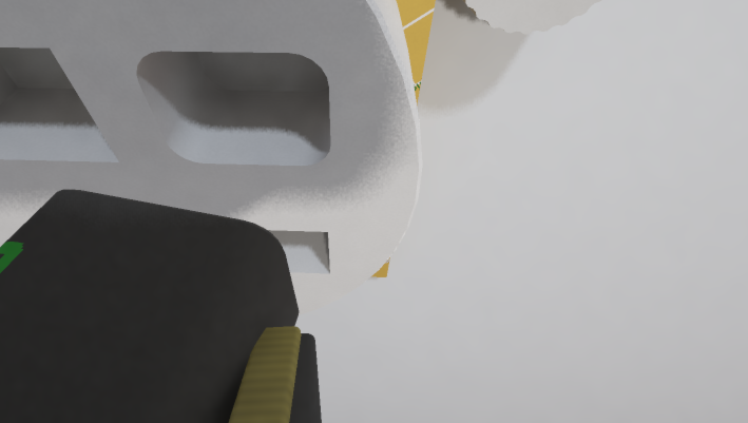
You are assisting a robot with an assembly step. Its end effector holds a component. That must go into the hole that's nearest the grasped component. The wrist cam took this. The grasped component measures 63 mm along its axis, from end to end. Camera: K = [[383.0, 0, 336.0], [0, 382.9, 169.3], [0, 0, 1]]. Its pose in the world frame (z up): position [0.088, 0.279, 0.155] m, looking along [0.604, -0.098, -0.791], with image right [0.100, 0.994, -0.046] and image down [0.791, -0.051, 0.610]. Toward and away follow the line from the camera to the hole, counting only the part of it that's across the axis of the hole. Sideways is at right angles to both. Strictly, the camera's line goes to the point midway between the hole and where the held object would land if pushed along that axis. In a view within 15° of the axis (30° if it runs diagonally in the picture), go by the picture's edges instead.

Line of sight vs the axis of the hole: 42.0°
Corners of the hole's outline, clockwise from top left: [123, 50], [327, 53], [331, 166], [175, 162]
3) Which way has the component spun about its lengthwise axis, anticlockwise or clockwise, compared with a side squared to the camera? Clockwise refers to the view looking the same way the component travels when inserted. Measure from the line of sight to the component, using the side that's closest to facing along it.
Anticlockwise
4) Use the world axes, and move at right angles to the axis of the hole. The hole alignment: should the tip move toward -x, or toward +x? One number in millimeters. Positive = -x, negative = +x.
-2.4
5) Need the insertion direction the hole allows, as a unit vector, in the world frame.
[-0.16, 0.02, -0.99]
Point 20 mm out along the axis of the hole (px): [221, 174]
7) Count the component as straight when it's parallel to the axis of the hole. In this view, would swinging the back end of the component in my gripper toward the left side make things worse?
Yes
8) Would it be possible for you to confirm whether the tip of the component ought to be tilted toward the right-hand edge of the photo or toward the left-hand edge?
It ought to be tilted toward the left-hand edge.
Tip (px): [187, 256]
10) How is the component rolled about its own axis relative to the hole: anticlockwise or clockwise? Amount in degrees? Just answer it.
Anticlockwise, 2.0°
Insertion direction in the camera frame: [0.05, -0.73, 0.68]
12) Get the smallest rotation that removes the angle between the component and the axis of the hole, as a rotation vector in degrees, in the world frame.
[-11, 3, 2]
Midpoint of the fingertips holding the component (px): [95, 382]
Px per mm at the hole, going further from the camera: 2.9
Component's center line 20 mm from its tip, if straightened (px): [142, 384]
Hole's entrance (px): [240, 115]
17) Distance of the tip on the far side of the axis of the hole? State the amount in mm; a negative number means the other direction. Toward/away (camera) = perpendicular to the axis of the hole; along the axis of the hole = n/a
-2.3
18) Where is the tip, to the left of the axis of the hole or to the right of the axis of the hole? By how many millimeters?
Left, 0.9 mm
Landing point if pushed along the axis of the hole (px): [239, 108]
